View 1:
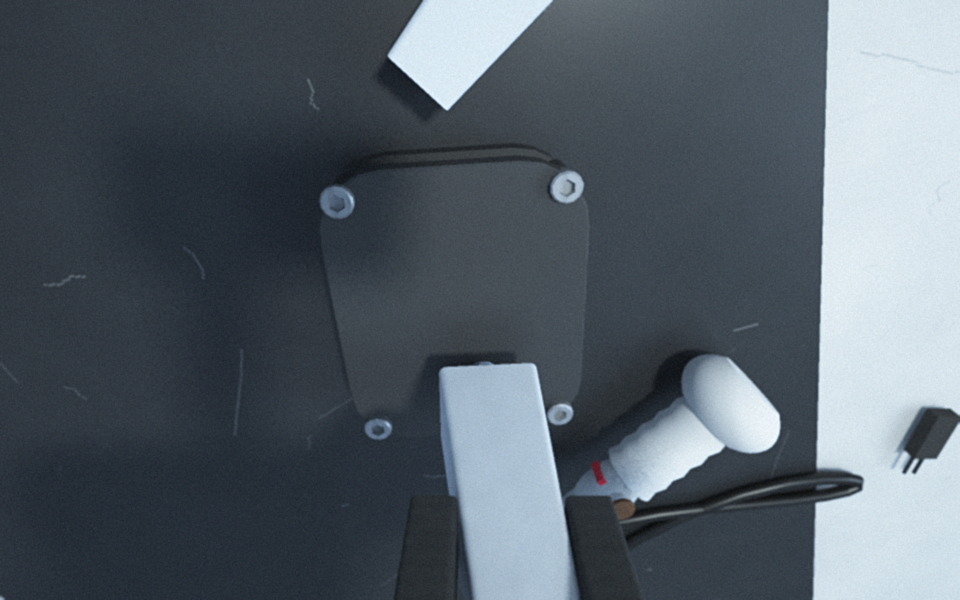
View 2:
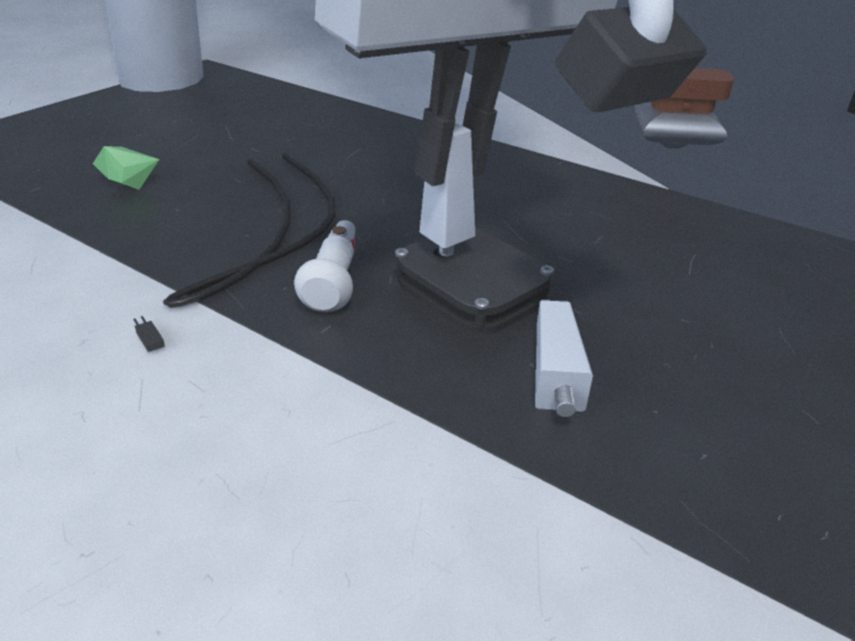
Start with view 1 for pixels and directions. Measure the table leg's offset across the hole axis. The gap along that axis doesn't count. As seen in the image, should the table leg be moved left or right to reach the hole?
Right
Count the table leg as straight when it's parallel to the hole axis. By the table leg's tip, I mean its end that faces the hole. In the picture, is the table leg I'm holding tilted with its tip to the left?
Yes
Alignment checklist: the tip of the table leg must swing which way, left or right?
right
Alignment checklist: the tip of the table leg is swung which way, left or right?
left
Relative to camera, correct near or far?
Far
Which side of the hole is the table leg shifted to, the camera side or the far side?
The camera side, 2.4 mm.
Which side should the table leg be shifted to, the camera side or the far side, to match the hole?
The far side, 2.4 mm.
